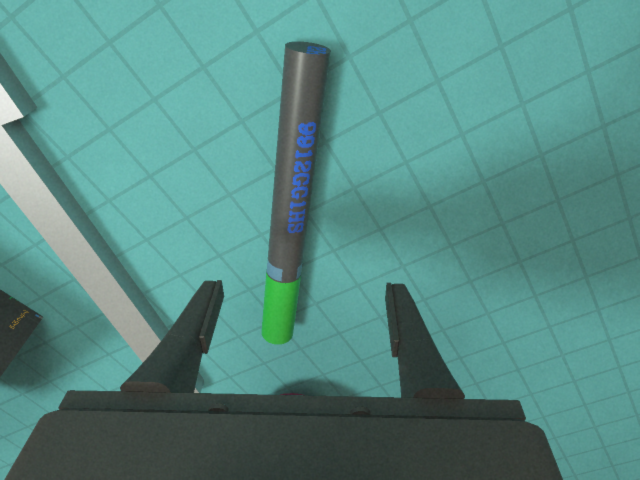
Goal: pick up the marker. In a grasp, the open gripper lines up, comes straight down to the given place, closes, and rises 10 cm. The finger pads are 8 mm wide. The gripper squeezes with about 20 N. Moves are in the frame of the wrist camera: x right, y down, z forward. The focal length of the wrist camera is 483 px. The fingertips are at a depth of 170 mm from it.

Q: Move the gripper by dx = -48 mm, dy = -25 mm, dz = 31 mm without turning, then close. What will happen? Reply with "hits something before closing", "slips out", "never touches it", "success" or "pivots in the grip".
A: never touches it
